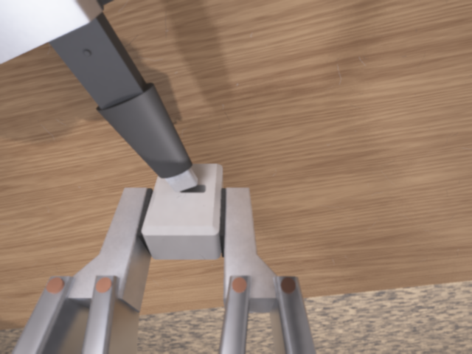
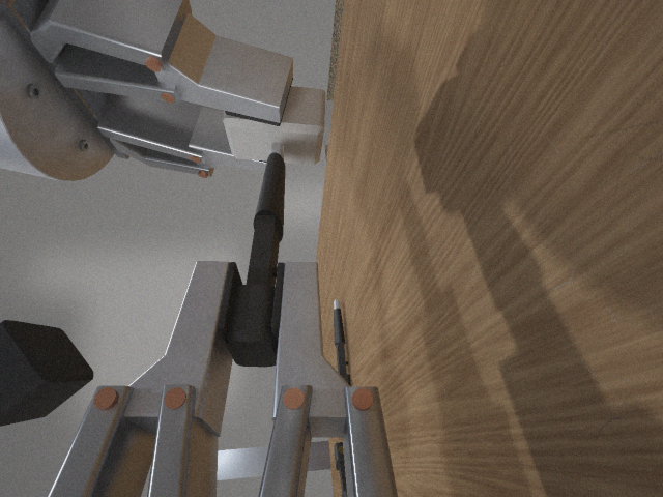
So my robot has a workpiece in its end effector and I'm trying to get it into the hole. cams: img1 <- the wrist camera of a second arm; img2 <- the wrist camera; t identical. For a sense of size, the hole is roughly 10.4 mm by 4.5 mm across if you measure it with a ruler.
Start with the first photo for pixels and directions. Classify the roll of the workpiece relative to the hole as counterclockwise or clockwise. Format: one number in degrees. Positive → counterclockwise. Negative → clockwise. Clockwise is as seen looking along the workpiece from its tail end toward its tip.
5

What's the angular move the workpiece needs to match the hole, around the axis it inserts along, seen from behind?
5 degrees clockwise

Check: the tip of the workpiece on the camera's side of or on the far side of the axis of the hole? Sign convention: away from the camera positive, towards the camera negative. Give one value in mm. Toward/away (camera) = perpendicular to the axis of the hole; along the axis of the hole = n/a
0.6

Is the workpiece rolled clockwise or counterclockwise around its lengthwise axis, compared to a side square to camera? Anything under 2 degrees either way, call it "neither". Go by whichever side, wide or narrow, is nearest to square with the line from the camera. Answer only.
clockwise

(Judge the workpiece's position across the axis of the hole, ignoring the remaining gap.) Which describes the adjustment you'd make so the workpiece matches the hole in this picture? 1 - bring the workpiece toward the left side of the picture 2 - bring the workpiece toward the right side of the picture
2

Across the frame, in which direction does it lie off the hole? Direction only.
left
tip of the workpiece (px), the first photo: (186, 185)
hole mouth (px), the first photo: (192, 188)
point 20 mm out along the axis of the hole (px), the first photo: (186, 148)
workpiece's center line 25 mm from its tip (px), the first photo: (152, 136)
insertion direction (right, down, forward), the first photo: [0.00, 0.72, 0.69]
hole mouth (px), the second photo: (278, 151)
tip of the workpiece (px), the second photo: (278, 151)
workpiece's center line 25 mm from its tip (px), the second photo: (272, 196)
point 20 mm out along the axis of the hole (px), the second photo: (274, 195)
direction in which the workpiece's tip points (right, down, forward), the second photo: [0.00, -0.80, 0.60]
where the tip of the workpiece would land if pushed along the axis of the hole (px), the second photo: (278, 148)
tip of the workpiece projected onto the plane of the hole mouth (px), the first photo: (186, 188)

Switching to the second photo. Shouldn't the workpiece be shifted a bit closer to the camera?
No
